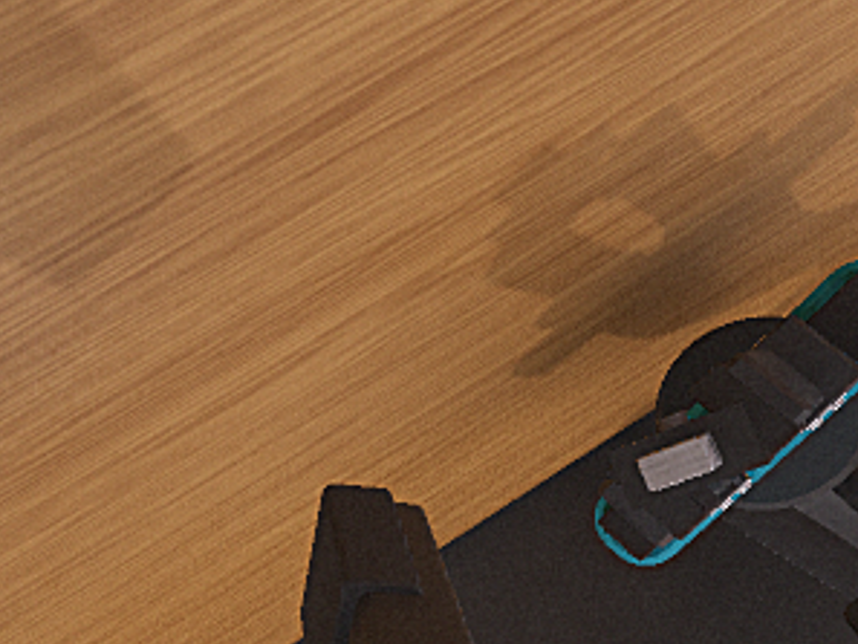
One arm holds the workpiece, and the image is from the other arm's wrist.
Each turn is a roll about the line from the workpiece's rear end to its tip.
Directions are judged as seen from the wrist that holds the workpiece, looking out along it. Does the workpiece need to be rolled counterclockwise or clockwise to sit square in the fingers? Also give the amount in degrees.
Clockwise, 24°

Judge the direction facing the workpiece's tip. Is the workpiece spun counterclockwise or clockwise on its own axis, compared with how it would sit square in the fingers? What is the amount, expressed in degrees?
Clockwise, 24°

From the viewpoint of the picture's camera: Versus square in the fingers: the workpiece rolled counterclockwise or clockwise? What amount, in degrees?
Clockwise, 24°

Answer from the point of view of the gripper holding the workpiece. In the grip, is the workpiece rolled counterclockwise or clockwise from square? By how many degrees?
Counterclockwise, 24°
